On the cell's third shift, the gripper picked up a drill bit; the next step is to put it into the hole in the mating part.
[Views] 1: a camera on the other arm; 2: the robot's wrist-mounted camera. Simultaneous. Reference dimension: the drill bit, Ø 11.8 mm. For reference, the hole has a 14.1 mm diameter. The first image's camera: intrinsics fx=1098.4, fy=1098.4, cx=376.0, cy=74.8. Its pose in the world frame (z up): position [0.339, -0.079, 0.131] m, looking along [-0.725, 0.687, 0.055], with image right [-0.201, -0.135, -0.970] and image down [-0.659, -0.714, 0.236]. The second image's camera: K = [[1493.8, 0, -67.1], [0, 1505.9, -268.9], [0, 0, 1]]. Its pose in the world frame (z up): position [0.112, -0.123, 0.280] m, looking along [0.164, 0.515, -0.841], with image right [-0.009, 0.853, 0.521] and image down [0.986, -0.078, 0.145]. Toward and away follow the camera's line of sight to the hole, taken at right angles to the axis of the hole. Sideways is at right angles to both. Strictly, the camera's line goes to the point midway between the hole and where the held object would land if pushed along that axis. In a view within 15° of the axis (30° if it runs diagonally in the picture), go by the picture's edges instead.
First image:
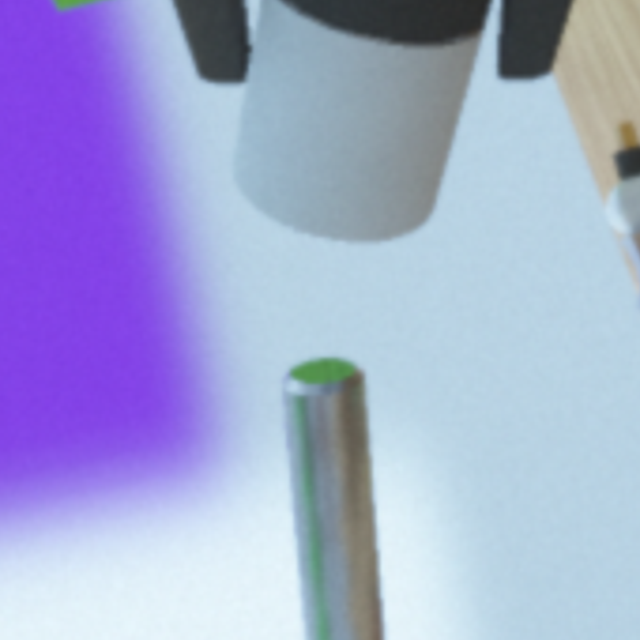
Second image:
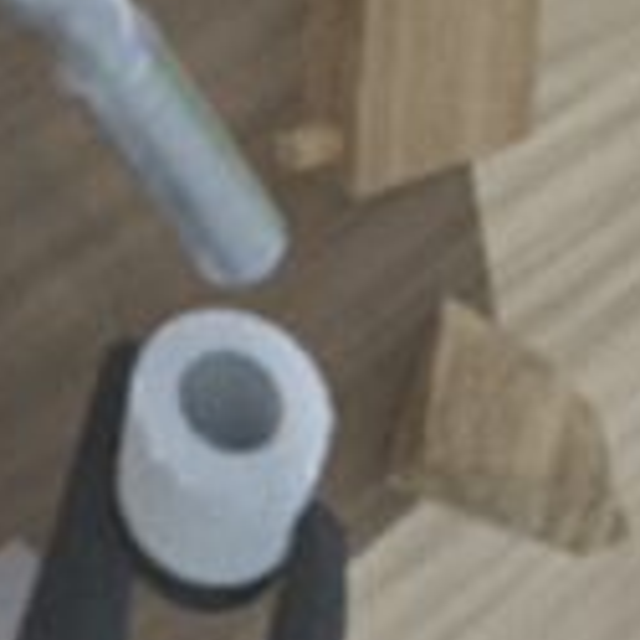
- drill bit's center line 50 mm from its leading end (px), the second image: (77,13)
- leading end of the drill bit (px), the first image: (322,370)
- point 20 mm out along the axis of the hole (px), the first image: (306,304)
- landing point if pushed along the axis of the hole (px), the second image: (211,371)
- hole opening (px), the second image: (230,400)
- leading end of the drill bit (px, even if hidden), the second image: (240,243)
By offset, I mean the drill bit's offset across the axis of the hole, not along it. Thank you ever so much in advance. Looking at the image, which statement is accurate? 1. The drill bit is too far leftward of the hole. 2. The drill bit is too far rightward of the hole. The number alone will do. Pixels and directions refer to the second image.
1
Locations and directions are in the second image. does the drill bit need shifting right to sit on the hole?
yes
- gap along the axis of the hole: 32 mm
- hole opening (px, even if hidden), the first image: (334,181)
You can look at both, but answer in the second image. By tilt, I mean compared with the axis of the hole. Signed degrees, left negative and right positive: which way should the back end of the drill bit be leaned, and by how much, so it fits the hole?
+24°
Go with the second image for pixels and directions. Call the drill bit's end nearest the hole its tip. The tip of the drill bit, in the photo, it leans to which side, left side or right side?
right
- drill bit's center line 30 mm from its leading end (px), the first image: (339,572)
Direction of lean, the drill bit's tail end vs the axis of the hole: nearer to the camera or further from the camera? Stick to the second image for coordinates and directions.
nearer
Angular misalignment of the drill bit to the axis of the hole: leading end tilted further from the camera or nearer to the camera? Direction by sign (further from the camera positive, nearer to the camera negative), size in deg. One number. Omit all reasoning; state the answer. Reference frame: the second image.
11
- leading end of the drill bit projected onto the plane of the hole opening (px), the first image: (368,183)
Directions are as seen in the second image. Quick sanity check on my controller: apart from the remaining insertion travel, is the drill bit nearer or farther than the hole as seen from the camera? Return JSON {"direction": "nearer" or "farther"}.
{"direction": "farther"}
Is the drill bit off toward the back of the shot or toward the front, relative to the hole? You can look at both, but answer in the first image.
Toward the back
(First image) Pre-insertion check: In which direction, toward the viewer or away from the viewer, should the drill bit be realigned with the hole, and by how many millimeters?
Toward the viewer, 1 mm
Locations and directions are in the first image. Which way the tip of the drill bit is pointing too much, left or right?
It points too much to the left.
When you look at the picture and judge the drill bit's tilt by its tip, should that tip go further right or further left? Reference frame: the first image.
The tip should go further right.
